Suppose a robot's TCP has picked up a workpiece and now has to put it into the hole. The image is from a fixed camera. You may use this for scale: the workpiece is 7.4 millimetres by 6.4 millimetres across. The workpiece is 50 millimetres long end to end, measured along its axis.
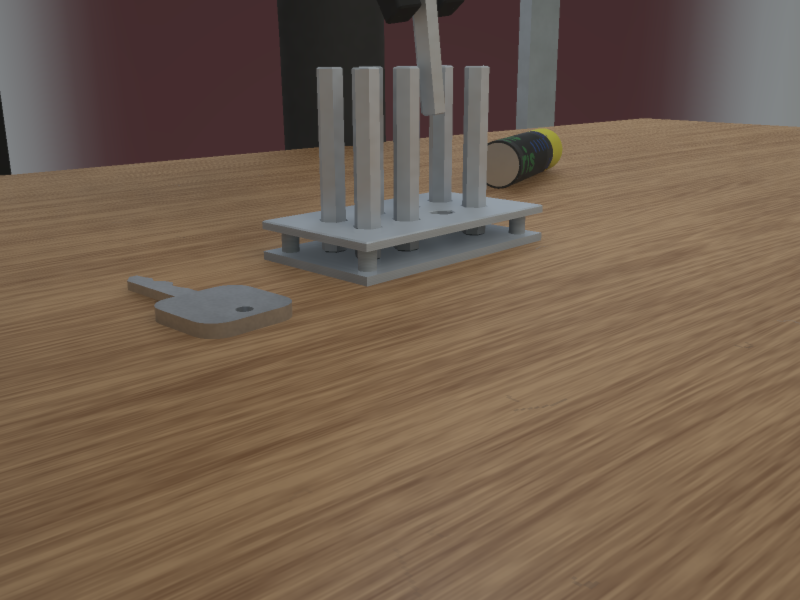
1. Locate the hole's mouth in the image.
(441, 211)
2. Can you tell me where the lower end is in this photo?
(433, 113)
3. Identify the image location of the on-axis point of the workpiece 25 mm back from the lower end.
(425, 21)
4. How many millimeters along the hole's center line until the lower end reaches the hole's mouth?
28.6 mm
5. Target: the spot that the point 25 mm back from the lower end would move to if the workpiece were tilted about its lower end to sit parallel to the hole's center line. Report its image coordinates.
(434, 20)
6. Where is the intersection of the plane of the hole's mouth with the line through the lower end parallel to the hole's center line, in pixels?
(432, 214)
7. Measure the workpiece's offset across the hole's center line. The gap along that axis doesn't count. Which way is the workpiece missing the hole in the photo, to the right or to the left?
It's missing it to the left.
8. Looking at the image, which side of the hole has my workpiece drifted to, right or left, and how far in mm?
Left, 2.6 mm
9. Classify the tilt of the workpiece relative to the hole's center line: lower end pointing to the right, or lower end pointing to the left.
Right
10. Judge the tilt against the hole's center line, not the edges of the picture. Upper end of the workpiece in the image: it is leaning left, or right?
left
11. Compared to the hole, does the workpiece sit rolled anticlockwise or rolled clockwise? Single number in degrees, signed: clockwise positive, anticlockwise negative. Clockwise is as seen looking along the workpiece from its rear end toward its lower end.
10
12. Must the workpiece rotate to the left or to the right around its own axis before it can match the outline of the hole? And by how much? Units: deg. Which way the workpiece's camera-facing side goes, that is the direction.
Right, 10°
